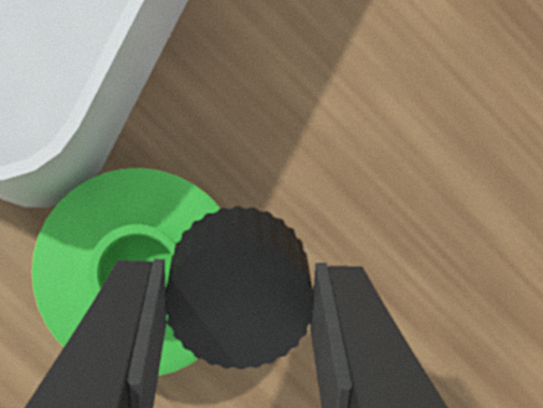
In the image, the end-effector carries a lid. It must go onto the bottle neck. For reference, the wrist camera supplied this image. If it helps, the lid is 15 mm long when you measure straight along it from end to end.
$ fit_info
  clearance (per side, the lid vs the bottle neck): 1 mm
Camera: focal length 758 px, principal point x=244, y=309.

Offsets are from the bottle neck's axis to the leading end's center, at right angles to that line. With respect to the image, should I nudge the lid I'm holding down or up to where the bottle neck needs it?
down

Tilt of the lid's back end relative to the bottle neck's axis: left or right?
Left

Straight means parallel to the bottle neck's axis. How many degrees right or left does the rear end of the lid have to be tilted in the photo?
6° right.

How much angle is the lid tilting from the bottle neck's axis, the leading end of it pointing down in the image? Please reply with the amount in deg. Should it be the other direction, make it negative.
-28

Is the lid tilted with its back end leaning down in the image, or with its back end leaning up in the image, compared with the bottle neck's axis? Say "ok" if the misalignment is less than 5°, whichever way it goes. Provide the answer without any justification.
Down
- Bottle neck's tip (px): x=137, y=273
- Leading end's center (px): x=239, y=270
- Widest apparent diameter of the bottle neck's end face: 95 px
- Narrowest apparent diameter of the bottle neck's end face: 93 px
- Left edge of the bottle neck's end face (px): x=89, y=273
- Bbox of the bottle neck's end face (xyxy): [89, 226, 184, 320]
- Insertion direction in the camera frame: [-0.11, -0.04, 0.99]
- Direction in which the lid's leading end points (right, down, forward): [0.00, -0.51, 0.86]
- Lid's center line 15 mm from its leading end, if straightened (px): x=248, y=269
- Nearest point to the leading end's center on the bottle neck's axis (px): x=135, y=273
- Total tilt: 29°
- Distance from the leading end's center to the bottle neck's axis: 21.5 mm
